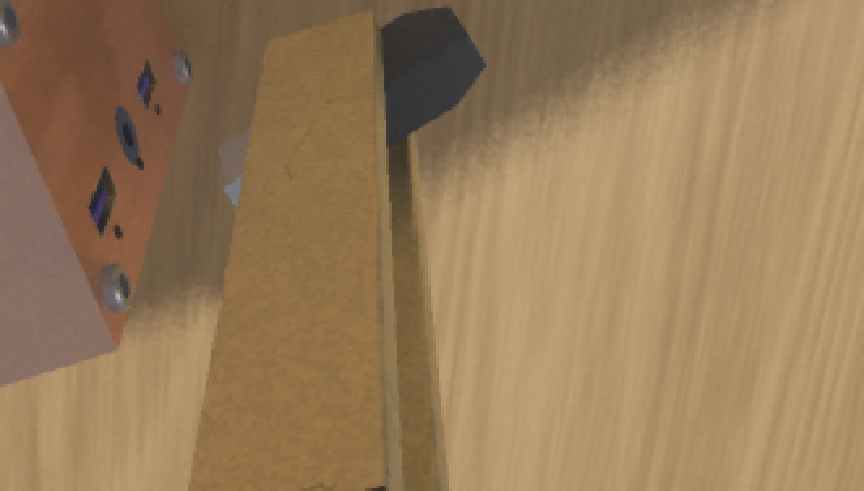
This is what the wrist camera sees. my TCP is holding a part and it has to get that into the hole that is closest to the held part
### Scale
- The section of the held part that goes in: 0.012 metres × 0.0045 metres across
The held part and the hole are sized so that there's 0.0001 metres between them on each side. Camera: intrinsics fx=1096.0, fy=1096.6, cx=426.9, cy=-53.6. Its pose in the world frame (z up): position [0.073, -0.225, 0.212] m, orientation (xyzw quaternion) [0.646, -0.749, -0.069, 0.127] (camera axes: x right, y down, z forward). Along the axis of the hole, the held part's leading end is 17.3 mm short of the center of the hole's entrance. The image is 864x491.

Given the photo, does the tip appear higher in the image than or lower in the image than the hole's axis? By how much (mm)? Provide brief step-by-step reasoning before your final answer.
Tip at (228, 179), hole at (103, 200)
Gap along the axis ≈ 17.3 mm
Pushed straight in, it lands at (107, 216)
Its miss has a component of 16.8 px down in the image
Scale that way ≈ 7.4 px/mm
Offset = 16.8 / 7.4 = 2.3 mm
Final answer: 2.3 mm lower
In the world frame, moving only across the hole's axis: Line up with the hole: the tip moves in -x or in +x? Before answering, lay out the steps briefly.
Move down in the image ≈ -2.3 mm, along [-0.90, -0.13, 0.42]
Move away from the camera ≈ 0.1 mm, along [-0.41, -0.06, -0.91]
x: -2.3 × -0.9 + 0.1 × -0.41 = 2.0 mm
Final answer: +x
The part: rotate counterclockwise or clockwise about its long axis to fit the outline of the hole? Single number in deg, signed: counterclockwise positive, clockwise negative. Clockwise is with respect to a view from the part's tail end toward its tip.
-4
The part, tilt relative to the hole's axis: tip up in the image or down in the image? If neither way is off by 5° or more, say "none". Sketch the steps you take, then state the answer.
Tip at (228, 179)
30 mm back along its center line: (416, 65)
If it were straight, that would be at (438, 114)
The difference has a component of 53.3 px up in the image
At about 7.32 px/mm, that's 53.3 / 7.32 = 7.3 mm
Its tail end leans asin(7.3 / 30) = 14° that way, so its tip points down in the image
Final answer: Down
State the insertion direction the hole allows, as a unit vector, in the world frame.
[-0.15, 0.99, 0.00]
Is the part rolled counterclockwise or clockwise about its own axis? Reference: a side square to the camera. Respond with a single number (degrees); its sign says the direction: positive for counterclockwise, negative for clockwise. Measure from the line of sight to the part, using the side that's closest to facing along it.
26
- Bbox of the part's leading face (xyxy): [218, 146, 240, 213]
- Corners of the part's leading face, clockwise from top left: (218, 146), (235, 170), (240, 213), (222, 189)
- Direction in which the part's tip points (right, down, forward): [-0.86, 0.51, -0.04]
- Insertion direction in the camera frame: [-0.96, 0.29, -0.02]
